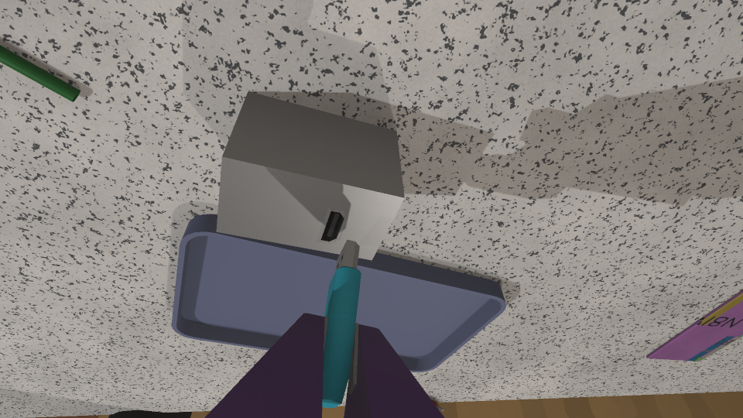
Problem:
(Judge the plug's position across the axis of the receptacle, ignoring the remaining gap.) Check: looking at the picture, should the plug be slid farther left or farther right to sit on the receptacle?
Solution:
Farther left
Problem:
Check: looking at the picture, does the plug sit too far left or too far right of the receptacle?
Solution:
Too far right
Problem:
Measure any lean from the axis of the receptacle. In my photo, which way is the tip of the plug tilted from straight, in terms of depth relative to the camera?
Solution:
Toward the camera
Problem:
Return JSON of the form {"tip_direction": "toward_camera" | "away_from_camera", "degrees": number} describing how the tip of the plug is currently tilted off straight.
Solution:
{"tip_direction": "toward_camera", "degrees": 11}
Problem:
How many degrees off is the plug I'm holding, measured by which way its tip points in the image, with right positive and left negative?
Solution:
6°
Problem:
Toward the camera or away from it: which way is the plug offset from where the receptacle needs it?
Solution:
Away
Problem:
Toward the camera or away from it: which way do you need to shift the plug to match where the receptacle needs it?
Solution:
Toward
